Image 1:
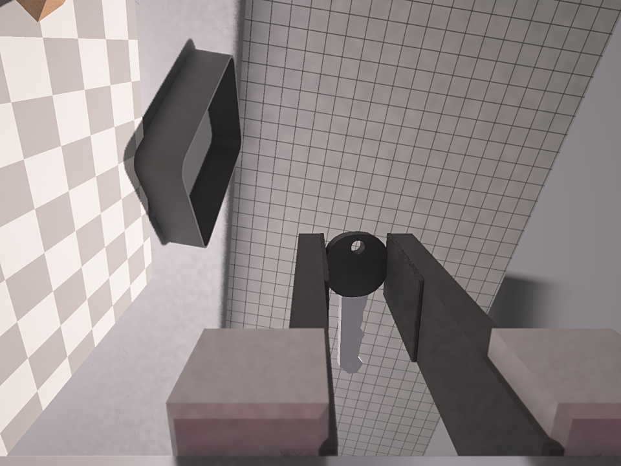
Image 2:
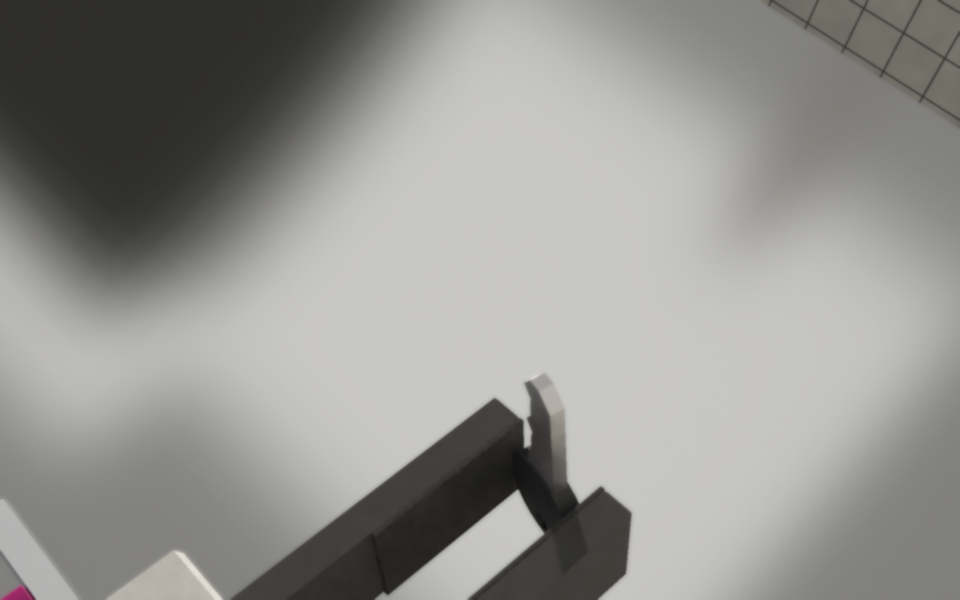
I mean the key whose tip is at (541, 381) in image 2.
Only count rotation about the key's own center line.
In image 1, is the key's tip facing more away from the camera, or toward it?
Away
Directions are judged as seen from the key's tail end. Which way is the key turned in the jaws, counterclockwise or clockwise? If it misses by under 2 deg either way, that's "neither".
Counterclockwise
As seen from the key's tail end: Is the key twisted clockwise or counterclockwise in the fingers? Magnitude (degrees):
Counterclockwise, 12 deg
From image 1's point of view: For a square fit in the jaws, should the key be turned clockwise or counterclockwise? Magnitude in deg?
Clockwise, 12 deg
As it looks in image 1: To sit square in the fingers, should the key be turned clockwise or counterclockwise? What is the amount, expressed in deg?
Clockwise, 12 deg
